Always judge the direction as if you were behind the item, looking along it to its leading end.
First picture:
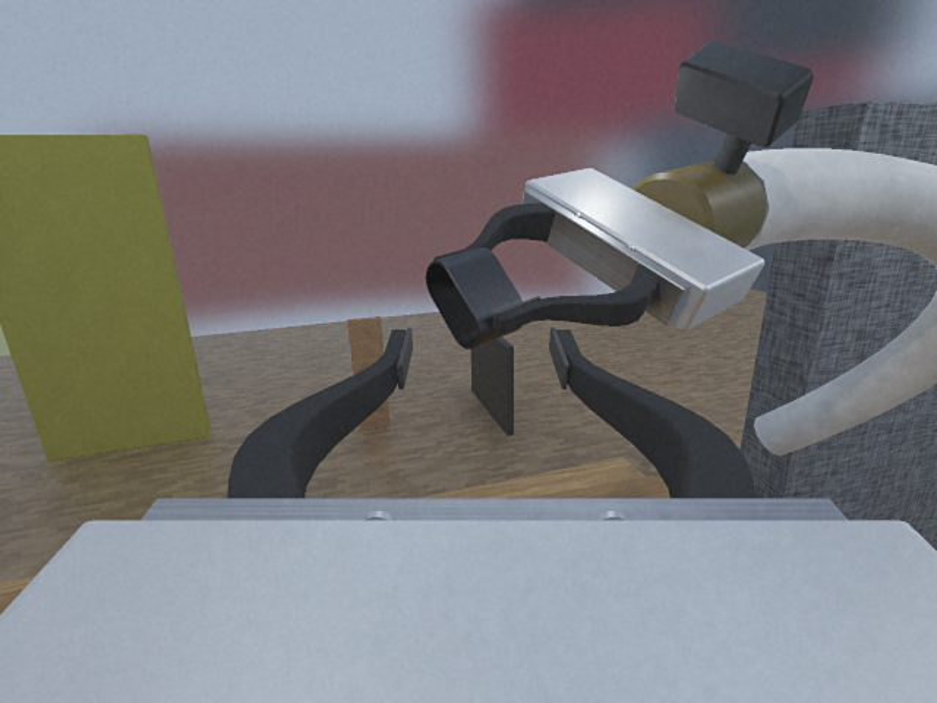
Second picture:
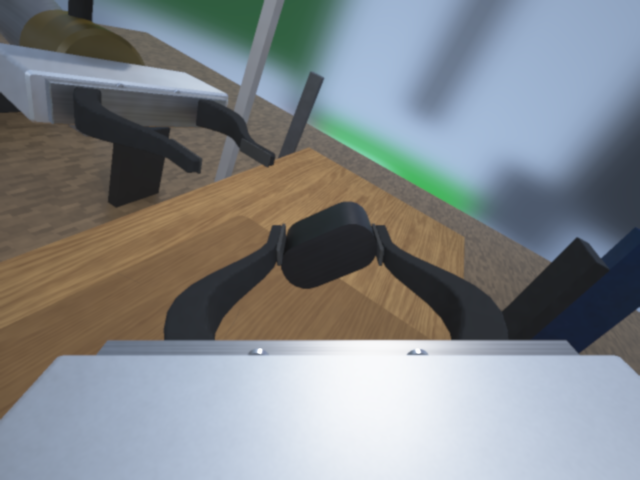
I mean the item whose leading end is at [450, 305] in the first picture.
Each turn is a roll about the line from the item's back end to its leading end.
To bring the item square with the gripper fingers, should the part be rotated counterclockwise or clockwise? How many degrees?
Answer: 26 deg clockwise
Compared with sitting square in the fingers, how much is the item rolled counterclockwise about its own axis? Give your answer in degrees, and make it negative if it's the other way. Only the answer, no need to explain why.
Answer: 26
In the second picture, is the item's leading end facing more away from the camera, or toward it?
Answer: away
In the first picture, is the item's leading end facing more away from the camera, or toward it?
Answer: toward
